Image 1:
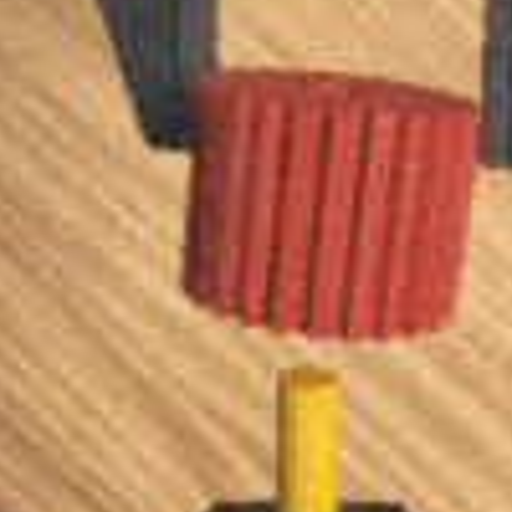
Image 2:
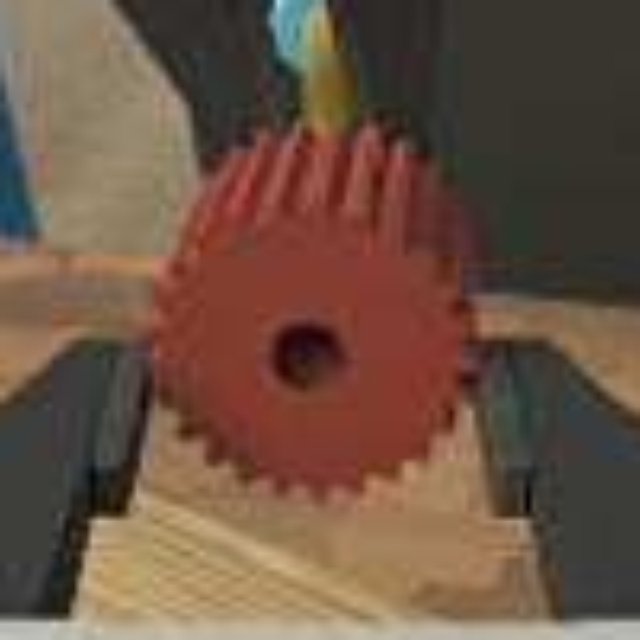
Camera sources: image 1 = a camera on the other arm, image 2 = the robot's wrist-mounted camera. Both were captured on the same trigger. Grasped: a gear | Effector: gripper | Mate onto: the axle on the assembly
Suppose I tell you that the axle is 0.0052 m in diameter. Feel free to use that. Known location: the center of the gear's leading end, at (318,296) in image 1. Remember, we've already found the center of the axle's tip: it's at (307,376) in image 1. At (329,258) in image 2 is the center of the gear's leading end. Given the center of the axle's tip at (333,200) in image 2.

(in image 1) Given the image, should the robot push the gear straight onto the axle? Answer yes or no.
No. Tilt the gear's tail end 6° to the left, pivoting on its leading end. Move the gear 0.9 mm to the left and 2.6 mm nearer to the camera. Then slide it straight on.
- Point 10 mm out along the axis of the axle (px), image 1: (307,263)
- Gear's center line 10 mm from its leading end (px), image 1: (330,181)
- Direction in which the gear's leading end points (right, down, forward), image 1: [-0.10, 0.92, 0.37]
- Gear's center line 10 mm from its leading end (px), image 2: (318,311)
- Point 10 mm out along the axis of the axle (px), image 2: (334,241)
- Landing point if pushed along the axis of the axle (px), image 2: (329,231)
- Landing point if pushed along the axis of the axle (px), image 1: (317,365)
